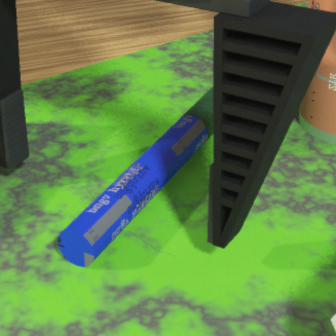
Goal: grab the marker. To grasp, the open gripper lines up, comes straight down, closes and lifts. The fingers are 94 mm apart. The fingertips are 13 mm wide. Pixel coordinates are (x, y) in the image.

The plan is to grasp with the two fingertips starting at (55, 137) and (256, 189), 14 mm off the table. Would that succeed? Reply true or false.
false
